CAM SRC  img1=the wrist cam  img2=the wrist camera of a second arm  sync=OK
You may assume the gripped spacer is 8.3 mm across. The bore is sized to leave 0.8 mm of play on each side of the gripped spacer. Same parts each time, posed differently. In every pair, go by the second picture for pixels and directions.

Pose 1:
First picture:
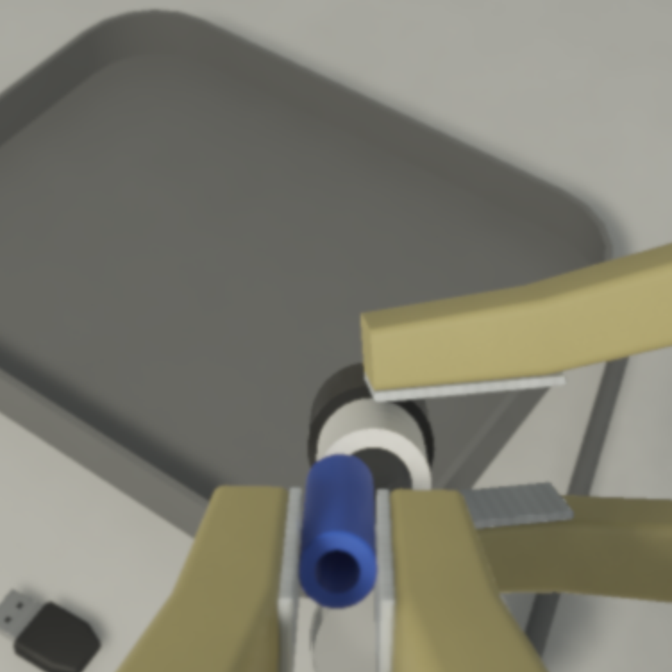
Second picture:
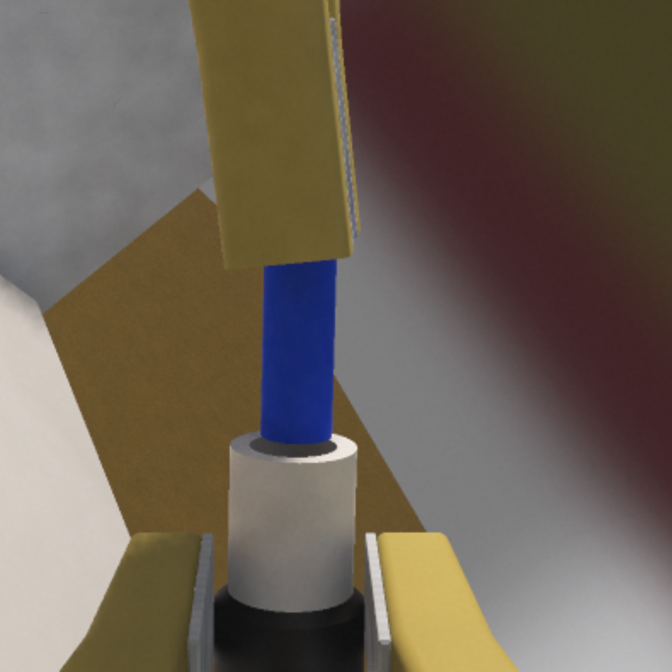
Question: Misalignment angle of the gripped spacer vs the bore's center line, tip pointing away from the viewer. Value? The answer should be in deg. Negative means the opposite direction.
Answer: 0

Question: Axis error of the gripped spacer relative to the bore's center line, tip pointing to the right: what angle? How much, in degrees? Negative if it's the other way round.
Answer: 0
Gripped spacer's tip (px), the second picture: (296, 434)
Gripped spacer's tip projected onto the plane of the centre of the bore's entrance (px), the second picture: (296, 436)
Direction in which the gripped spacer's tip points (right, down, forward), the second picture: [-0.02, 0.99, 0.12]

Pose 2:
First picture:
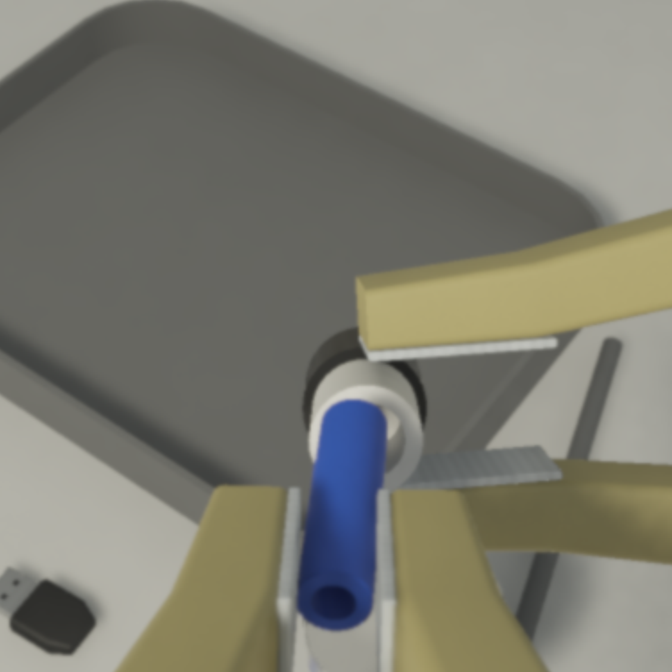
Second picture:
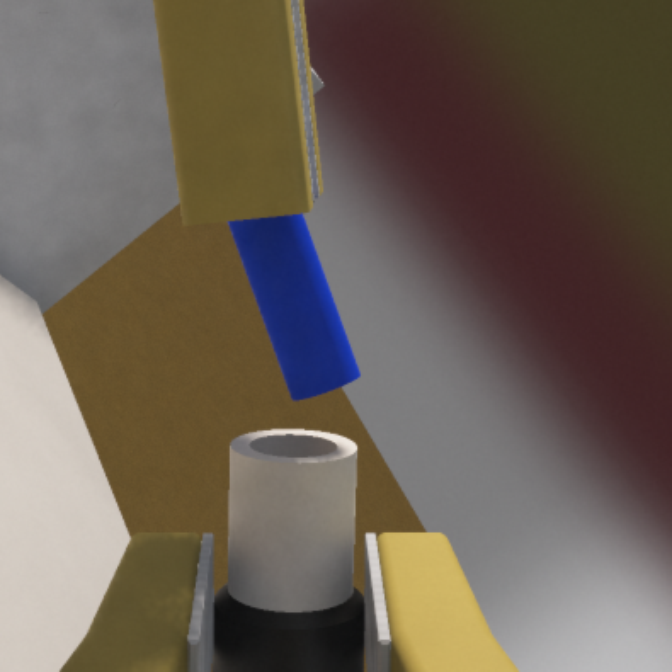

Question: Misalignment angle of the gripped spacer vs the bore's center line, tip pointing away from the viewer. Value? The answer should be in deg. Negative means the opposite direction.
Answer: -5

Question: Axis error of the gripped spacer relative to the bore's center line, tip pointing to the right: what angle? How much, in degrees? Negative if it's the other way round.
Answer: 21
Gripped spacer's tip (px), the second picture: (326, 387)
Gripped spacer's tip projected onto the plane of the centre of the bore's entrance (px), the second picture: (324, 443)
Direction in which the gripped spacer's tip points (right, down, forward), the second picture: [0.34, 0.94, 0.03]

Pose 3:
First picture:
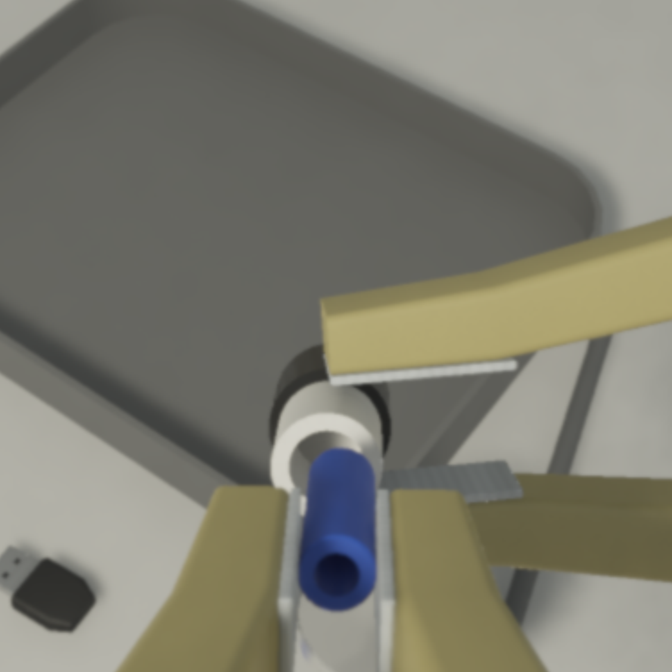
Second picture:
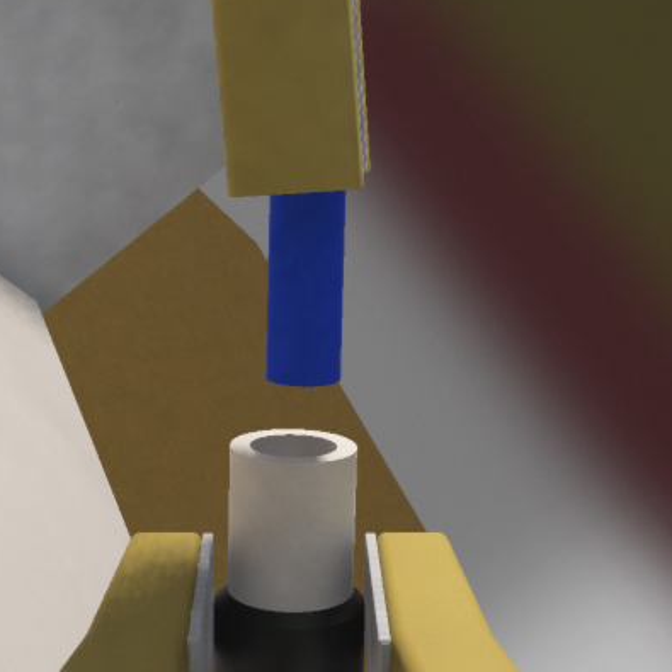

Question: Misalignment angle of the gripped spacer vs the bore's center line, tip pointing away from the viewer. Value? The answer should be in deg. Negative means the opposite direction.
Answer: 0

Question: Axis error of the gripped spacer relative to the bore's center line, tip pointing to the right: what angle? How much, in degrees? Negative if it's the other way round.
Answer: 0
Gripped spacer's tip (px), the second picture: (303, 378)
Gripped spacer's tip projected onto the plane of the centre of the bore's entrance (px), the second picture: (301, 450)
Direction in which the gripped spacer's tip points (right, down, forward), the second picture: [-0.02, 0.99, 0.12]

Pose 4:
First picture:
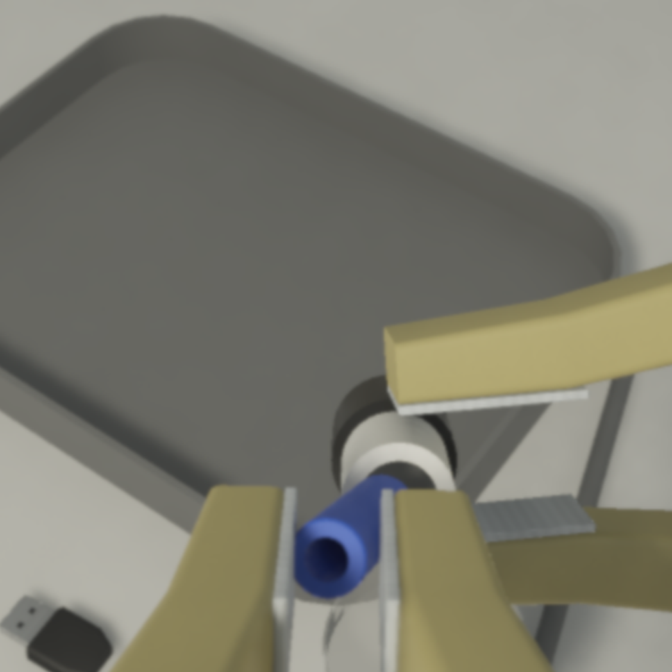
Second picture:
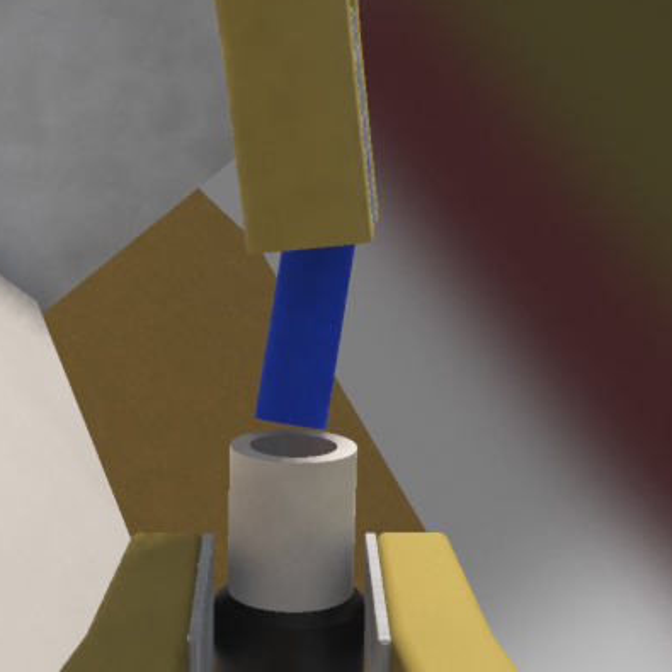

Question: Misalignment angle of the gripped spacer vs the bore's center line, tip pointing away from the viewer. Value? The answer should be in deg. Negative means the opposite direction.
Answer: -11

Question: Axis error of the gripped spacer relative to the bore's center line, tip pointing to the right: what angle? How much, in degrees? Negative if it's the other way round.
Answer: -8
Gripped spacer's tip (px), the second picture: (290, 422)
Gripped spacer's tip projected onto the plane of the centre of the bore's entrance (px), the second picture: (289, 440)
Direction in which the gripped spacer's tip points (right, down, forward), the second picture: [-0.16, 0.98, -0.07]
